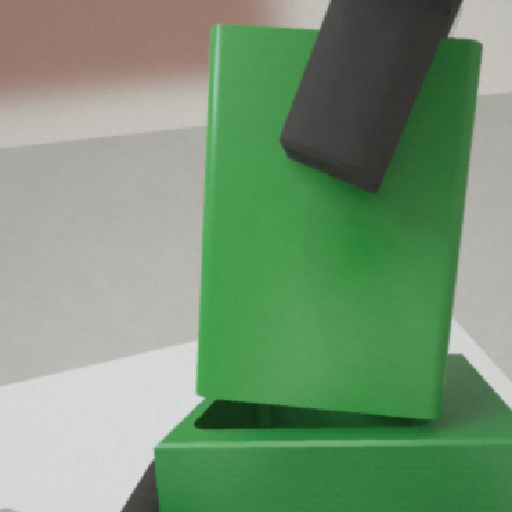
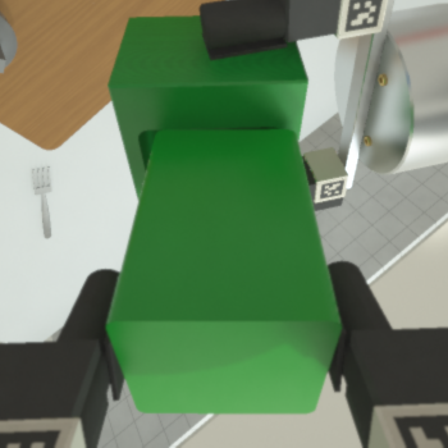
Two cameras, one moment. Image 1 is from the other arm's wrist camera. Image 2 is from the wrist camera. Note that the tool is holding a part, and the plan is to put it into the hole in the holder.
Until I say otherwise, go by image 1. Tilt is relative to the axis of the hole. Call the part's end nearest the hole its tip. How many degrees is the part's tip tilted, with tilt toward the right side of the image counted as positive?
-7°

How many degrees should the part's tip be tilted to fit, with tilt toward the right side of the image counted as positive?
7°

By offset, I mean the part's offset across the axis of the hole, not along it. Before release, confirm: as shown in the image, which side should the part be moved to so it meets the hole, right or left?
Left

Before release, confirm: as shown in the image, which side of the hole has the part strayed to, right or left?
Right

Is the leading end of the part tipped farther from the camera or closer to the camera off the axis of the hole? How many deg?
1° closer

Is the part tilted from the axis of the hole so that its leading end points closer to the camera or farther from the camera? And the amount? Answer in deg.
1° closer

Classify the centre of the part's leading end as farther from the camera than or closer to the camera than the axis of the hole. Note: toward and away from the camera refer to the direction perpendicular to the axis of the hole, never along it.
closer

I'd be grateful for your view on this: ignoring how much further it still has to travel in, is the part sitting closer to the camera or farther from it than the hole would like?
closer

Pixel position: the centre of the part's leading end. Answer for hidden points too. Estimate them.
[326, 374]

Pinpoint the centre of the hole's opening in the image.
[320, 386]

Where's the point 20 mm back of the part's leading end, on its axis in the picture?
[332, 296]

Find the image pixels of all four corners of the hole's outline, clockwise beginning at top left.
[251, 362], [408, 358], [434, 426], [186, 429]

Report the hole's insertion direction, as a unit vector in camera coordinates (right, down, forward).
[0.04, 0.99, 0.15]

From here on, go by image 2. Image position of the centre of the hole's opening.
[212, 177]

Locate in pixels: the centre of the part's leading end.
[226, 182]

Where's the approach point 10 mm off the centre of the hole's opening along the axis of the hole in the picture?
[212, 196]

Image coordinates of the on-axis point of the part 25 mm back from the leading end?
[226, 233]

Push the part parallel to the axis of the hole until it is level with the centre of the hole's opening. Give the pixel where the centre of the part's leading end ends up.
[226, 173]

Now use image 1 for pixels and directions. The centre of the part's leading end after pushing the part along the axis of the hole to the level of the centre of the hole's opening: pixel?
[327, 393]

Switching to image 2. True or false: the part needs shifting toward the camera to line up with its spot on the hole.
False

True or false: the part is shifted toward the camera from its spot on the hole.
True
